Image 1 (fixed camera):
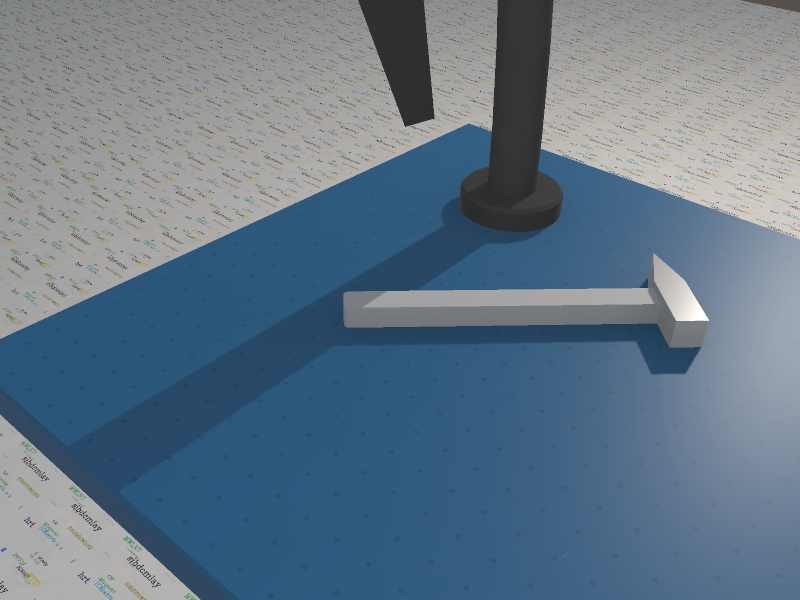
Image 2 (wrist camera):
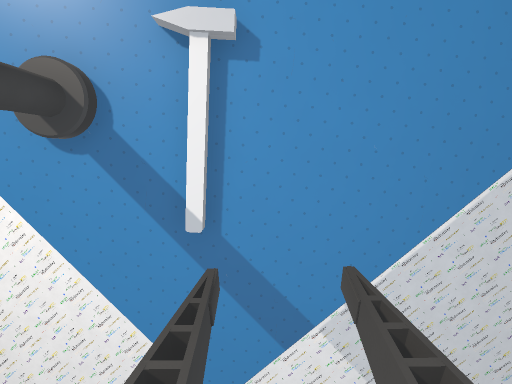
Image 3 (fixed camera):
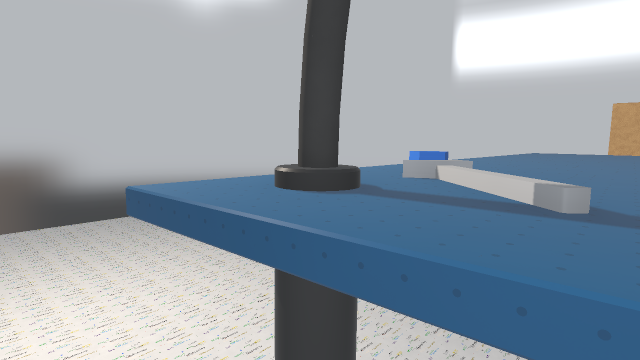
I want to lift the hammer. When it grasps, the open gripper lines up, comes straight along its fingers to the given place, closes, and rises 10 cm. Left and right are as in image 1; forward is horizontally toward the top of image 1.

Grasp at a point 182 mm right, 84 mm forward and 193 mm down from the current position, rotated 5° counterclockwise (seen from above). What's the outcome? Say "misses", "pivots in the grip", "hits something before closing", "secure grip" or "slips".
secure grip
